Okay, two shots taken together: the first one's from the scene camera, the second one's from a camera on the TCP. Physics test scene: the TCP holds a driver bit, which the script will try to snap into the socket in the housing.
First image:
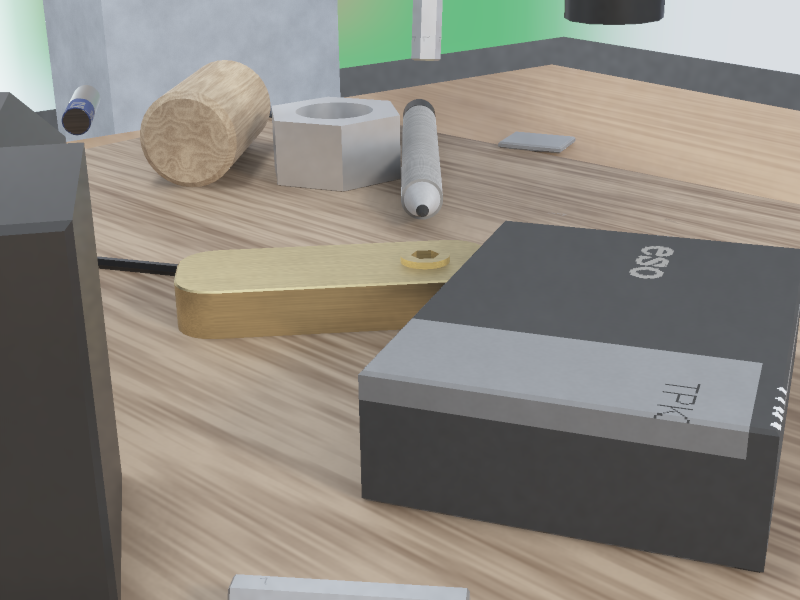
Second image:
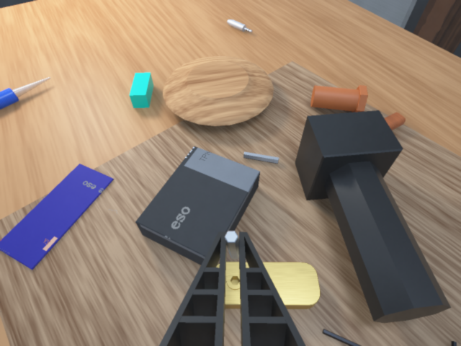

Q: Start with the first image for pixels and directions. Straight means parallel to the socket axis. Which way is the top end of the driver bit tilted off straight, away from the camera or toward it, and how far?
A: Away from the camera, 9 degrees
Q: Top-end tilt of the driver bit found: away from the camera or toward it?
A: The top end is tilted 9° away from the camera.
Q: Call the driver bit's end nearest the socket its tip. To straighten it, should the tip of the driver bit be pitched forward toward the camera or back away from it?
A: The tip should be pitched back away from the camera.
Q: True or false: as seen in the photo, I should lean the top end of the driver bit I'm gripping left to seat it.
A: True
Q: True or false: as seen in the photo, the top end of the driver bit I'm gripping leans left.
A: False
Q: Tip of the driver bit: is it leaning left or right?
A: Left.
